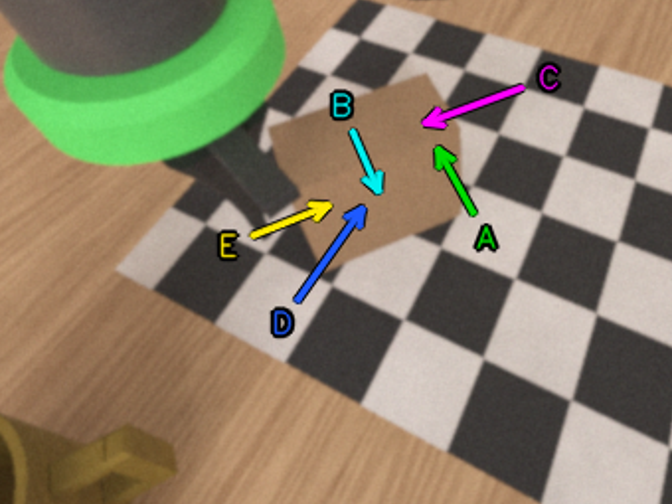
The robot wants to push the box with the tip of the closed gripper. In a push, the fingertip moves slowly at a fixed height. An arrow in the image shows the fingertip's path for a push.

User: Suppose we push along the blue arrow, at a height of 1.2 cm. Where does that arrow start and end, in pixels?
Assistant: From (297, 300) to (362, 208)

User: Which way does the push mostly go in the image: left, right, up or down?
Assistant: up

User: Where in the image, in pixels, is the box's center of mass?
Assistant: (373, 174)

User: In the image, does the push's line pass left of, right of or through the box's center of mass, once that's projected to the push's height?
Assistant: Left of it

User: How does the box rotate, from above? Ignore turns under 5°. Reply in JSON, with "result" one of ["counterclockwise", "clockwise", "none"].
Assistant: {"result": "clockwise"}
